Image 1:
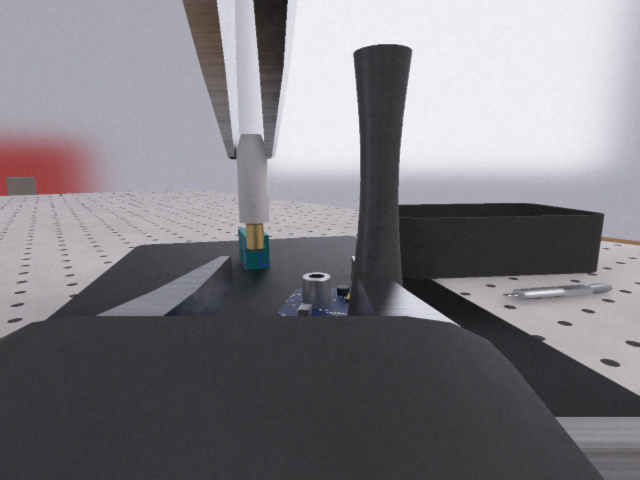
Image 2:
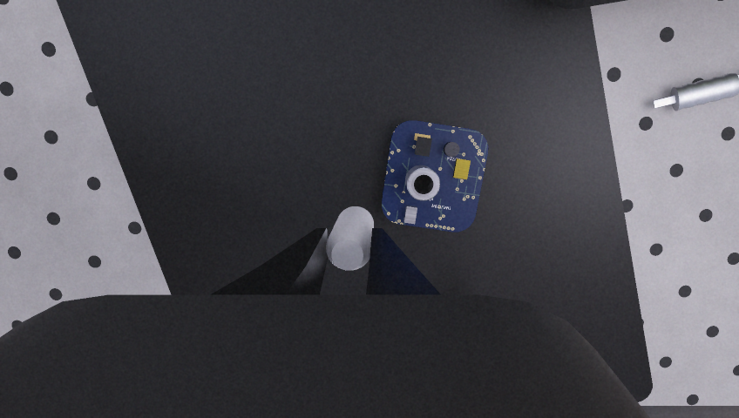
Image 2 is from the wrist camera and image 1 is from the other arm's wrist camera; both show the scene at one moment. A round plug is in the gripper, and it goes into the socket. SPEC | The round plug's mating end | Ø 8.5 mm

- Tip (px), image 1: (255, 250)
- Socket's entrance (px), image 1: (316, 276)
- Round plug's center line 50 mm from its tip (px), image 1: (251, 144)
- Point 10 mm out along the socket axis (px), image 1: (316, 257)
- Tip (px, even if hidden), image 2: (357, 217)
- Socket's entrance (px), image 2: (423, 184)
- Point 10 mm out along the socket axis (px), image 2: (426, 187)
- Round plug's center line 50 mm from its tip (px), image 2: (348, 250)
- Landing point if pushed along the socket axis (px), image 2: (359, 209)
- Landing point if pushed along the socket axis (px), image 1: (256, 282)
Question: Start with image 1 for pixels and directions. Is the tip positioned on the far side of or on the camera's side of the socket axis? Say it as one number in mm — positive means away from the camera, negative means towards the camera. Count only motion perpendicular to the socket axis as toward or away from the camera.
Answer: -7
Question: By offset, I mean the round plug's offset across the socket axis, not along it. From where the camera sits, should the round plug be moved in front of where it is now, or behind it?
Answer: behind
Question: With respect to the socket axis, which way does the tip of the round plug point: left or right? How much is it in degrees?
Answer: 0°
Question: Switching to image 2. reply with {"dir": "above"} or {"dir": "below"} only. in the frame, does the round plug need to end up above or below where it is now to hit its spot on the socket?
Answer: {"dir": "above"}
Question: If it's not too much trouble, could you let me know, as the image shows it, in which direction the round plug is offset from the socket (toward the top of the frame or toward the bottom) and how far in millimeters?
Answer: Toward the bottom of the frame, 12 mm
